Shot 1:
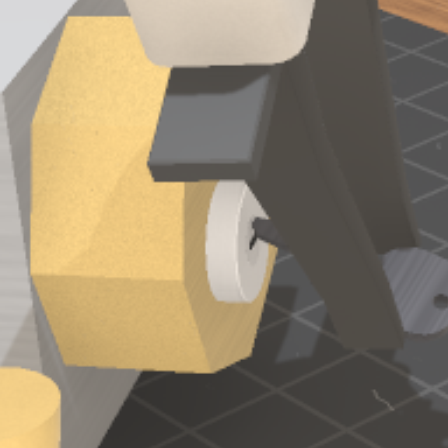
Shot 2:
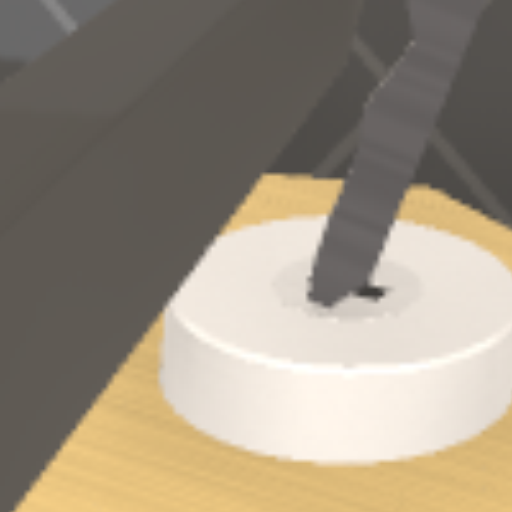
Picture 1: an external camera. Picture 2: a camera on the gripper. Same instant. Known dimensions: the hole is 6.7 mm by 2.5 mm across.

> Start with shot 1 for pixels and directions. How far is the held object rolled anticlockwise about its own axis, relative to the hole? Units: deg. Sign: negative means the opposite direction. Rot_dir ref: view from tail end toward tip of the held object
25

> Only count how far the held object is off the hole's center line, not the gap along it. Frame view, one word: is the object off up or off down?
up

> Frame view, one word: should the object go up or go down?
down

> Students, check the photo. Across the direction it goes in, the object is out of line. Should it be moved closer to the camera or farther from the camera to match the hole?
Farther

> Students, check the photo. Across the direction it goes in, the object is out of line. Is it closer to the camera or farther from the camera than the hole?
Closer

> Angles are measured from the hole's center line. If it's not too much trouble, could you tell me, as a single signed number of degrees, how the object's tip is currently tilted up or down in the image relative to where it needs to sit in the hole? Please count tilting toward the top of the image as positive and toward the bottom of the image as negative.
+21°

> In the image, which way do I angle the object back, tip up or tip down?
Tip down
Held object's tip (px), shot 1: (254, 222)
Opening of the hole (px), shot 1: (253, 240)
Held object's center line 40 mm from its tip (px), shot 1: (410, 291)
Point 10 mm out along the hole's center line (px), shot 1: (295, 242)
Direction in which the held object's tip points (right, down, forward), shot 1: [-0.86, -0.40, 0.33]
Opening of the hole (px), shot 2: (348, 286)
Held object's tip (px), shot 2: (318, 301)
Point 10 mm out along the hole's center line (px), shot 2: (358, 166)
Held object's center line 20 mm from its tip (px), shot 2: (418, 60)
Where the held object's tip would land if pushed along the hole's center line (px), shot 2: (318, 308)
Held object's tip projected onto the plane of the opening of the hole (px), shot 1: (251, 221)

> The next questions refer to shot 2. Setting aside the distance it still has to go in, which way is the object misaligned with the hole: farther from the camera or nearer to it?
Nearer

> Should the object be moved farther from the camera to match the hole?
Yes
